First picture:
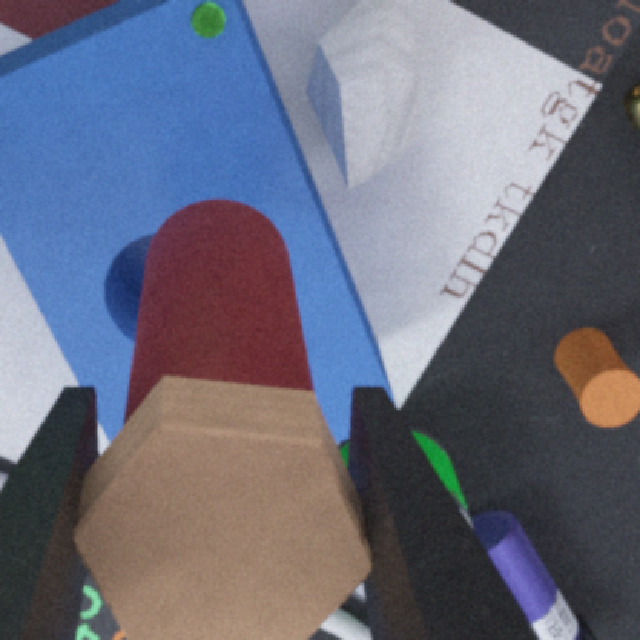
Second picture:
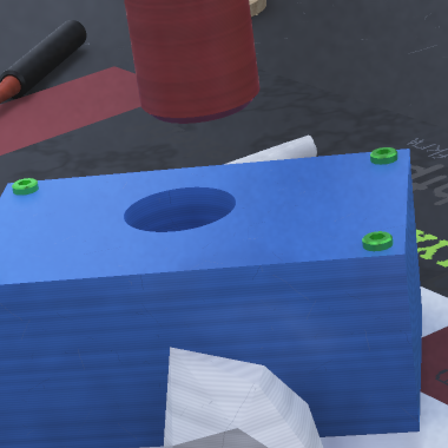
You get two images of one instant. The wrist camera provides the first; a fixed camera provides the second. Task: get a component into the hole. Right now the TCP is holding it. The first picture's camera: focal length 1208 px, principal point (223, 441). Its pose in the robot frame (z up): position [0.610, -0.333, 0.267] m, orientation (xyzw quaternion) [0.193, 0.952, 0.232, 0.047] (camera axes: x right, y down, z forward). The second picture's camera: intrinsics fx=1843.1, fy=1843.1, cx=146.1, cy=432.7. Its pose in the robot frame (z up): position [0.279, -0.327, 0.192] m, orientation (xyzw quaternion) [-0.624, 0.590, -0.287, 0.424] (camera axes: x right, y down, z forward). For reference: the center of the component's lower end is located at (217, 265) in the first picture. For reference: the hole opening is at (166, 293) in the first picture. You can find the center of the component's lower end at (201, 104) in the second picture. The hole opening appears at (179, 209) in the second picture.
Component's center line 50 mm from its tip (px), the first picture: (220, 388)
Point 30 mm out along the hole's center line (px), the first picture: (159, 353)
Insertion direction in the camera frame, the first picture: [0.00, -0.46, 0.89]
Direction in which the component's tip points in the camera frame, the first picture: [-0.01, -0.46, 0.89]
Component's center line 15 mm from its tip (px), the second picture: (191, 34)
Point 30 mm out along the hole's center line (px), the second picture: (160, 78)
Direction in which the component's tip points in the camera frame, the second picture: [0.15, 0.86, 0.48]
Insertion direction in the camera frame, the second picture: [0.14, 0.87, 0.48]
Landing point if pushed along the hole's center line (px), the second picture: (218, 233)
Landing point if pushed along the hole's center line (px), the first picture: (218, 216)
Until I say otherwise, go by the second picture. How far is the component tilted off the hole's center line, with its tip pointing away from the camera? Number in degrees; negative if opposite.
0.6
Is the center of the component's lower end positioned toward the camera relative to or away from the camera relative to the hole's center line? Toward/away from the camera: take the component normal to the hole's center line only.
Toward
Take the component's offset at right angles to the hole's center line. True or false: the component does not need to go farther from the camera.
False
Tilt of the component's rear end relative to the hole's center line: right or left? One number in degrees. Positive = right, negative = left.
-0.3
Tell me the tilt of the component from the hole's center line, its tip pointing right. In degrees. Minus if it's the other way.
0.3
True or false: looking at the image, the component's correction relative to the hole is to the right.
False
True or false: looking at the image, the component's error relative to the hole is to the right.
True
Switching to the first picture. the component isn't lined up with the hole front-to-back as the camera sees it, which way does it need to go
back, away from the camera
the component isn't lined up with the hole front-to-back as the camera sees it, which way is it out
forward, toward the camera
